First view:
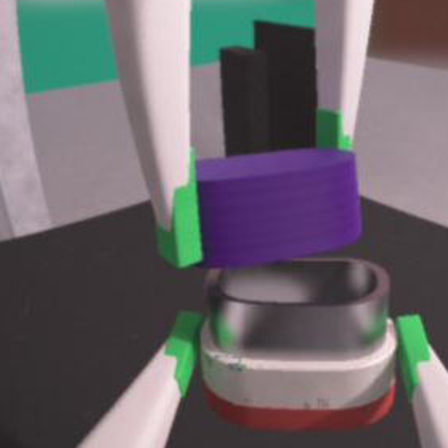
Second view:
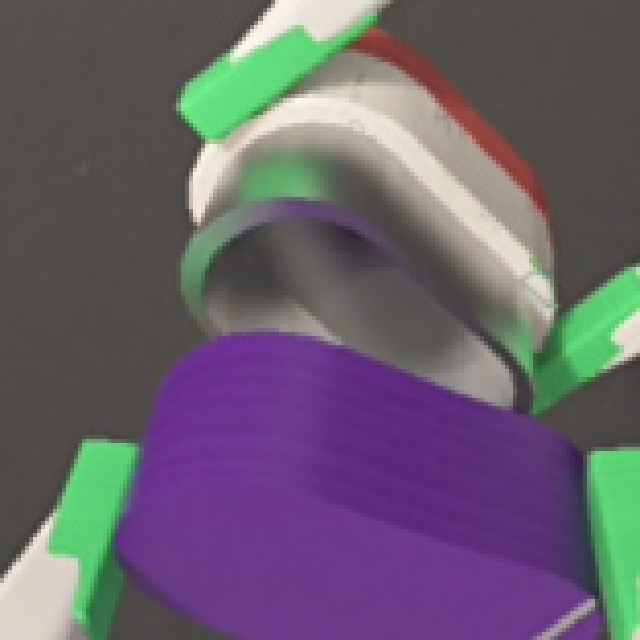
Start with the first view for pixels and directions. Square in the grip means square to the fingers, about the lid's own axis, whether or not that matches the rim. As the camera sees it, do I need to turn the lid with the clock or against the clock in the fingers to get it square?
against
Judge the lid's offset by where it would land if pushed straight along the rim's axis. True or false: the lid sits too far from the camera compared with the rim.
True
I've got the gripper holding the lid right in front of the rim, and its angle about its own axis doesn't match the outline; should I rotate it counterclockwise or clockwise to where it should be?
Rotate it 20° clockwise.
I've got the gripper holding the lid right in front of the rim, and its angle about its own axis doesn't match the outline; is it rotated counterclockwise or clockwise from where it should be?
It's rotated 20° counterclockwise from where it should be.
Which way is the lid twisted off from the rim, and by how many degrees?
Counterclockwise, 20°
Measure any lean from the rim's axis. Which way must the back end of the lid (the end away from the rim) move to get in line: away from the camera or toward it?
Toward it
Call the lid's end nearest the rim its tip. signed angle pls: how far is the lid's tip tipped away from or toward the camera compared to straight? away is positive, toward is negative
-3°
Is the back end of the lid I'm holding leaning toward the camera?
No.
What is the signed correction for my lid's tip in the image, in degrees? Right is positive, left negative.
-5°
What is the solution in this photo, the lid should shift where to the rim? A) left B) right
B
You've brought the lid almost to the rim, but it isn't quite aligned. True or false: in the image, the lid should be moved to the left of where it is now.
False
